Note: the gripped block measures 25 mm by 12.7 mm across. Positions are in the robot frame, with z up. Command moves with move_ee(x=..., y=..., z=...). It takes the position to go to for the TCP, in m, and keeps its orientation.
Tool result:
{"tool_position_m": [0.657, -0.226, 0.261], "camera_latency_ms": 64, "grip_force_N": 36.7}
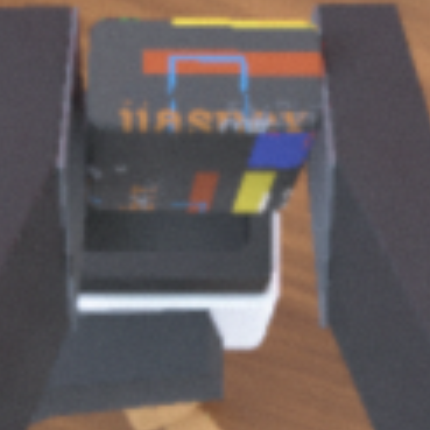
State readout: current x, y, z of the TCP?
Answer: [0.657, -0.226, 0.261]
